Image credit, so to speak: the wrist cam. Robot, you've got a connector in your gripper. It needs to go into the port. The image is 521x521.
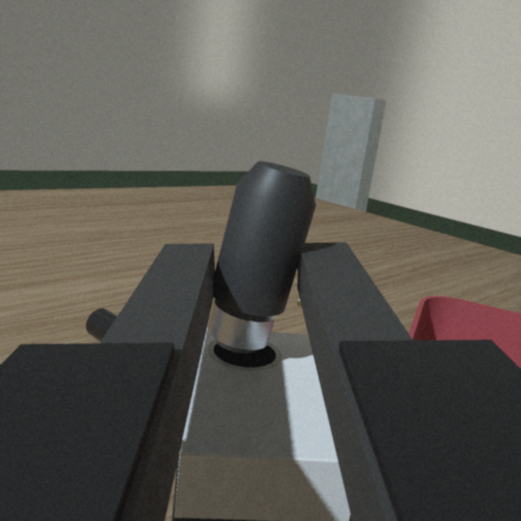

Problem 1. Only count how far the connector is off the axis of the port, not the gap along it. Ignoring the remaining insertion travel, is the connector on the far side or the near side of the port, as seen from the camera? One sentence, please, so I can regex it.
It is on the near side.
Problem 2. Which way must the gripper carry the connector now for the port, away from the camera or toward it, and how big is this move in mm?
Away from the camera, 3.4 mm.
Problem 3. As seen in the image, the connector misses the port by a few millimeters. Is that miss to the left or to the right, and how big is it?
To the left, 3.0 mm
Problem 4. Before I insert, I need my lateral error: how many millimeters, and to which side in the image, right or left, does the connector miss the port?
3.0 mm, left
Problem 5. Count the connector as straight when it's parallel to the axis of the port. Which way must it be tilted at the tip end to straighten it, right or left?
right
